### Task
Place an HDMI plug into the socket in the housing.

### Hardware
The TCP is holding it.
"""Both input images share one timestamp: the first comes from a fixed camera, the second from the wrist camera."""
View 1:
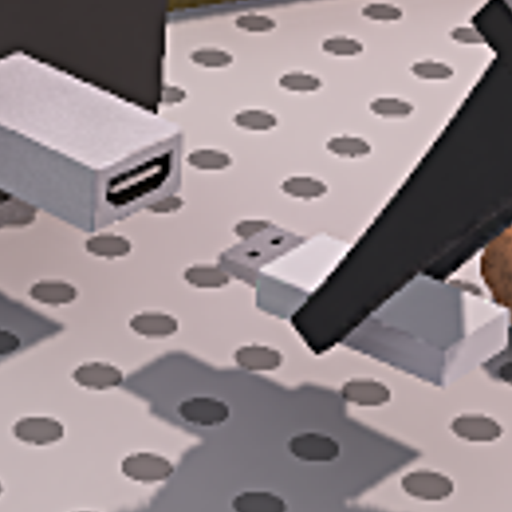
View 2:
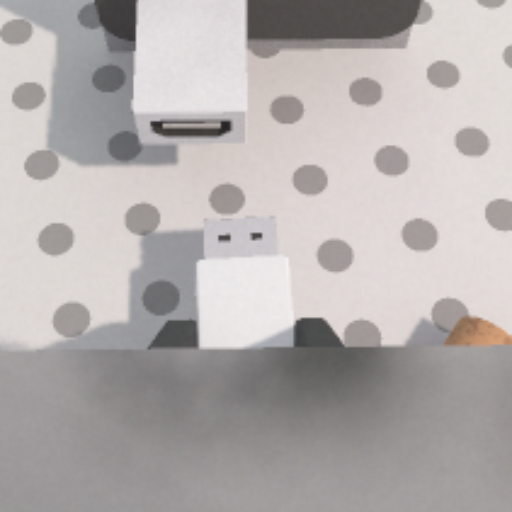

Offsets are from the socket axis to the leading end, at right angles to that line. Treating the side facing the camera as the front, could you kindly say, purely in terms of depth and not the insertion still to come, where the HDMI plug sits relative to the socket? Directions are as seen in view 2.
Behind it
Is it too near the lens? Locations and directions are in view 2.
No
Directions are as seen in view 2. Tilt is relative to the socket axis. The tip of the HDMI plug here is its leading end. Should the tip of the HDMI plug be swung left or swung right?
It should be swung right.
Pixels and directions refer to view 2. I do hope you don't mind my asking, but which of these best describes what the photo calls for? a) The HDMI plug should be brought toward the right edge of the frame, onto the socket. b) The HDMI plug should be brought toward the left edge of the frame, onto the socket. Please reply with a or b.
b
